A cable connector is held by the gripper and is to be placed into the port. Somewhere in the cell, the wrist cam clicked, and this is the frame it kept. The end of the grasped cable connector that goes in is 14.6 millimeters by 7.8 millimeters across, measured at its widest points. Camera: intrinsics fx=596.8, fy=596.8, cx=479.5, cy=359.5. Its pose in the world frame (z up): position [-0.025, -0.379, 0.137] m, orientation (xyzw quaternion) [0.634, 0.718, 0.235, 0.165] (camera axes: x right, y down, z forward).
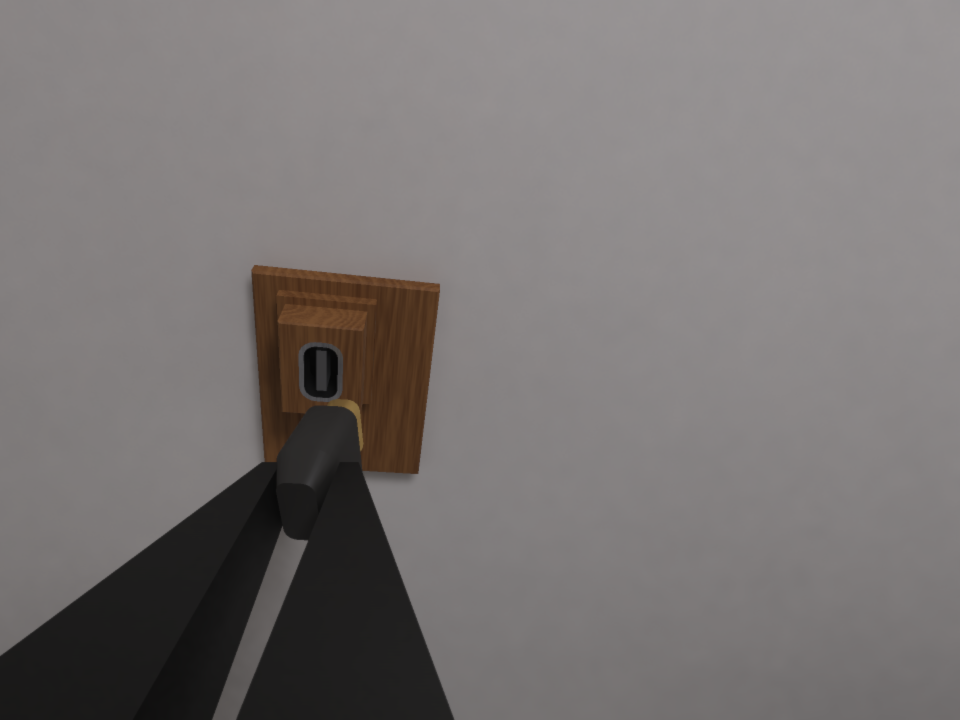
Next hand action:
Swing the cable connector's tail end 10 degrees right and 4 degrees farther from the camera, pivoting on its leading end. Roll it 8 degrees clockwise, as seen from its tail end. Move the cable connector 8.4 mm left and 5.5 mm closer to the camera. Then push it straight in.

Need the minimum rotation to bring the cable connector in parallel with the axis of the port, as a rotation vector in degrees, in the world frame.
[-10, 5, 0]

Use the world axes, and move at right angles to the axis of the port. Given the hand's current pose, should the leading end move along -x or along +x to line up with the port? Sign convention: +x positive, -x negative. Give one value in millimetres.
-6.9

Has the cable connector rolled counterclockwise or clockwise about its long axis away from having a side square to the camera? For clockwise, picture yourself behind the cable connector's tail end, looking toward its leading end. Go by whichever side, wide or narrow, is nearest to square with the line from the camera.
counterclockwise

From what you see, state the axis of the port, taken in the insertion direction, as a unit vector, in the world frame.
[0.00, 0.00, -1.00]

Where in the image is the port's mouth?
(320, 372)

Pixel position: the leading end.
(345, 425)

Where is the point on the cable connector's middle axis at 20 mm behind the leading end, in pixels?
(317, 479)

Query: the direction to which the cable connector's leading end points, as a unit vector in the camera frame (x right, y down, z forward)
[0.09, -0.45, 0.89]

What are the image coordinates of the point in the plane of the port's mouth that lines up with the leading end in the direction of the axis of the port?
(351, 398)

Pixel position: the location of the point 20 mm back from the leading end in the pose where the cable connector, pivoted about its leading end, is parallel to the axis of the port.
(333, 487)

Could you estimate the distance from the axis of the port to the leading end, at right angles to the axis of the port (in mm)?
10.1
